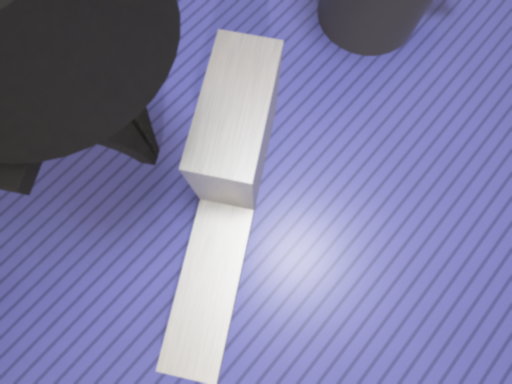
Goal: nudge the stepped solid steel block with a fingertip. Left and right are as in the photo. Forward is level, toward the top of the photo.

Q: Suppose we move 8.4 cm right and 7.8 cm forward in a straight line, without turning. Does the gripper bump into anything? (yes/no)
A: yes
